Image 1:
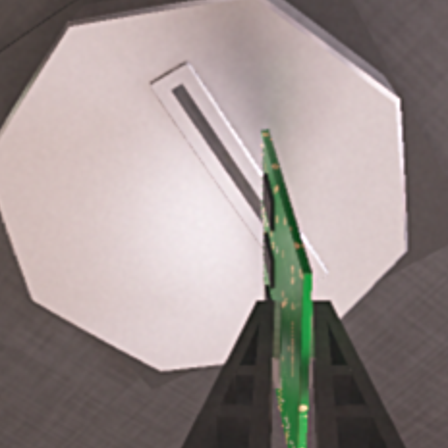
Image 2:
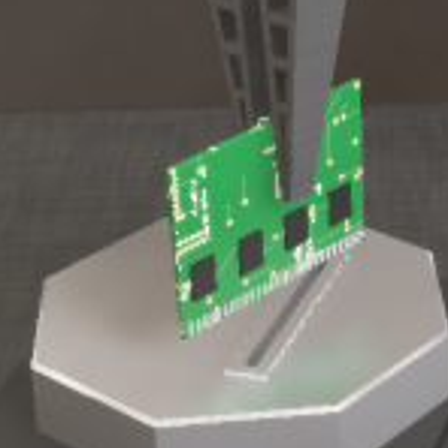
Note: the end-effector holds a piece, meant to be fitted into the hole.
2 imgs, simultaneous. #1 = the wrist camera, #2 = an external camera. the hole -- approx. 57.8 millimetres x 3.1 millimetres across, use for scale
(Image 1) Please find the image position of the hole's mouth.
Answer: (244, 187)
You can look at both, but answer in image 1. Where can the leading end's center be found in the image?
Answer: (265, 240)
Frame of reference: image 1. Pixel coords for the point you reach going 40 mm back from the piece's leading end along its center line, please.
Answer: (296, 369)
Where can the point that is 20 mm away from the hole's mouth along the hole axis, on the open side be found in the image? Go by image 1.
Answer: (246, 231)
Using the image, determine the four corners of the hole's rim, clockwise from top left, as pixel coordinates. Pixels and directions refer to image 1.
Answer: (170, 90), (182, 83), (310, 271), (299, 277)
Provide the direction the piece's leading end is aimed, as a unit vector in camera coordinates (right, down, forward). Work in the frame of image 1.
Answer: [-0.17, -0.47, 0.87]
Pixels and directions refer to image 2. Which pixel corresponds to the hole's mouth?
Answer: (292, 304)
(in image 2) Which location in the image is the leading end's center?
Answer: (275, 287)
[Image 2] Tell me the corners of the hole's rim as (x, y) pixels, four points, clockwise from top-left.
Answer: (324, 248), (335, 250), (255, 367), (243, 365)
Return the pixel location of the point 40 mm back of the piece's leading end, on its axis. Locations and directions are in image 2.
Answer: (268, 149)
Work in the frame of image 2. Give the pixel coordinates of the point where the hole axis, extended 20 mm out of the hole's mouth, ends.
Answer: (289, 234)
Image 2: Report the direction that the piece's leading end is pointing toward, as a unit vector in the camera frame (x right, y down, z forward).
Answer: [-0.04, 0.87, 0.49]
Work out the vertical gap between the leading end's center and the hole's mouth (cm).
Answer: 1.03 cm
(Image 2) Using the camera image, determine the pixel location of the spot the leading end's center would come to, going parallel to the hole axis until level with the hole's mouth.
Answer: (277, 323)
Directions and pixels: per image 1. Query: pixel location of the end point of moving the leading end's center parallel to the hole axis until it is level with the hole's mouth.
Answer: (263, 217)
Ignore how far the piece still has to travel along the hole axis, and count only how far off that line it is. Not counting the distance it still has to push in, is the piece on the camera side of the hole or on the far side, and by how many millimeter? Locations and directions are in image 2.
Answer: On the camera side, 8.6 mm.
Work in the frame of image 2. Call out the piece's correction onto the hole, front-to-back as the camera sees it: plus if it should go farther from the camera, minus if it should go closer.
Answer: +8.6 mm
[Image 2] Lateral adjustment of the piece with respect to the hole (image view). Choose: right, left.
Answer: Right
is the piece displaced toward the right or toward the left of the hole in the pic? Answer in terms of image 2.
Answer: toward the left
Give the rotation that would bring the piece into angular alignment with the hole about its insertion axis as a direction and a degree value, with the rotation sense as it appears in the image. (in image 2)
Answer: anticlockwise 30 deg
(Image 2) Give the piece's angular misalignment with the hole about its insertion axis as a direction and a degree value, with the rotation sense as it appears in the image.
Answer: clockwise 30 deg
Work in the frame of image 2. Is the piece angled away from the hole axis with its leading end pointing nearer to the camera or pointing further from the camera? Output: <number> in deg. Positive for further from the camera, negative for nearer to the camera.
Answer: +7
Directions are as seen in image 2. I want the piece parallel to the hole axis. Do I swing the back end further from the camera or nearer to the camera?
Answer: further
